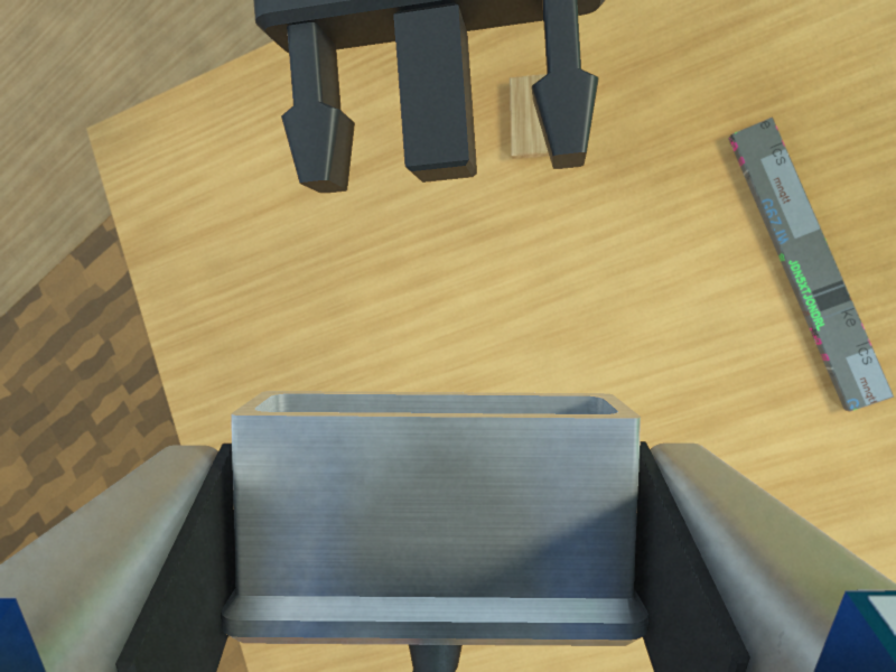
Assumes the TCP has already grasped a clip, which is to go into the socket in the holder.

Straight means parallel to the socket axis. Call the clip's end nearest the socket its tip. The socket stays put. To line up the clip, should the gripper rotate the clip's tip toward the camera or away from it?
Rotate the tip 4° away from the camera.
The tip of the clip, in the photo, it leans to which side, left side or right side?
right
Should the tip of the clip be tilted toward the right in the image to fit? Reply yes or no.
no
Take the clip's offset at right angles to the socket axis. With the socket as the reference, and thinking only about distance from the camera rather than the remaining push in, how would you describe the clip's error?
Further from the camera than the target
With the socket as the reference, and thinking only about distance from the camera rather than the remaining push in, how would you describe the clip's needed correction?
Closer to the camera
